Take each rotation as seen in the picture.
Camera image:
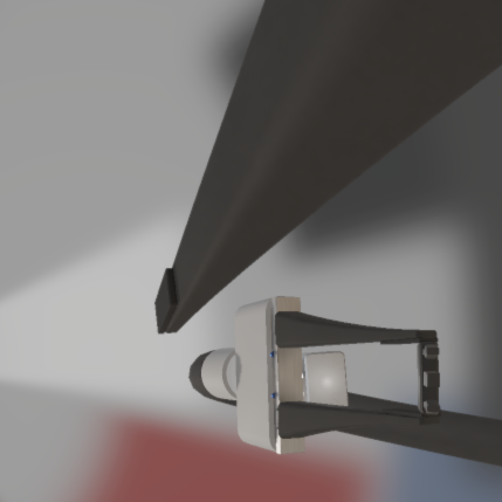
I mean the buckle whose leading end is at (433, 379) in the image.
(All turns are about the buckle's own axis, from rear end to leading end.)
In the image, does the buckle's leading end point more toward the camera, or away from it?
Toward
